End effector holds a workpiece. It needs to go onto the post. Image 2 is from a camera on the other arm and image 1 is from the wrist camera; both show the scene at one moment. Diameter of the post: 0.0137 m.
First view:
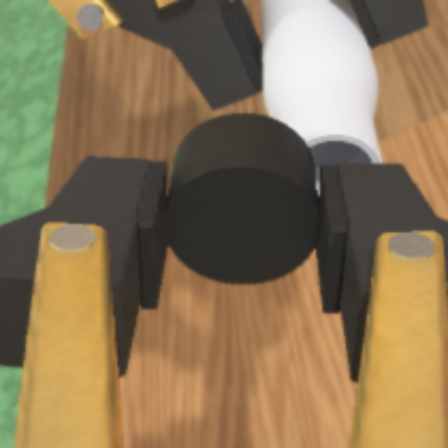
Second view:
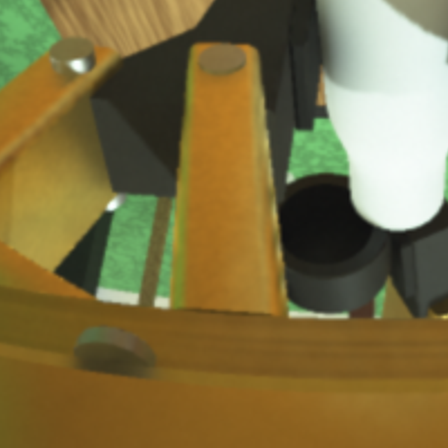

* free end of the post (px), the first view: [332, 174]
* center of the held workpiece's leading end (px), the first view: [243, 171]
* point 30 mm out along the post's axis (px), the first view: [354, 342]
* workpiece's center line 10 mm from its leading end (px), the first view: [242, 218]
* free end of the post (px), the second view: [397, 192]
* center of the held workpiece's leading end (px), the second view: [324, 223]
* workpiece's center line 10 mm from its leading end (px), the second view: [329, 255]
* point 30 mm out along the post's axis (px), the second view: [398, 282]
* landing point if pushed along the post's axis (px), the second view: [324, 222]
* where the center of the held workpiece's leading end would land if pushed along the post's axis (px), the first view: [243, 170]
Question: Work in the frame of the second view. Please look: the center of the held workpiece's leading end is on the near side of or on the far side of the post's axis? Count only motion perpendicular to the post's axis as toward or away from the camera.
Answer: near side
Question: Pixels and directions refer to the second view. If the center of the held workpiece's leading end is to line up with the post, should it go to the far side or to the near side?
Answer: far side
